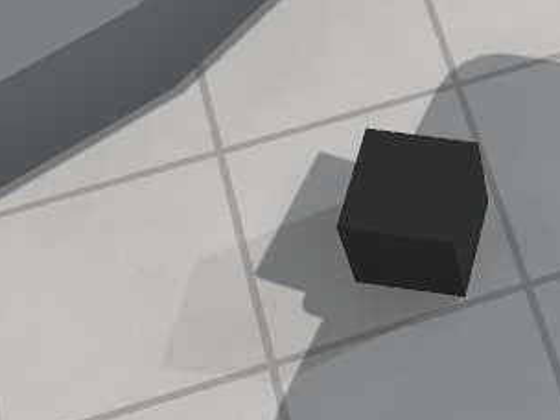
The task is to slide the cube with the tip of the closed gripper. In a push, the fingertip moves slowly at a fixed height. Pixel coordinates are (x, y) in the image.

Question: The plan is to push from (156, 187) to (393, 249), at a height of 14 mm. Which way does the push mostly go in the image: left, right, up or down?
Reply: right

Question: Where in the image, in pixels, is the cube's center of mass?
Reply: (416, 213)

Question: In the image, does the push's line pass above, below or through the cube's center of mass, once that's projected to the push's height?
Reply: Below it

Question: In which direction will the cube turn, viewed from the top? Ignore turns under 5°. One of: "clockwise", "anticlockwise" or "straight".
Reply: anticlockwise
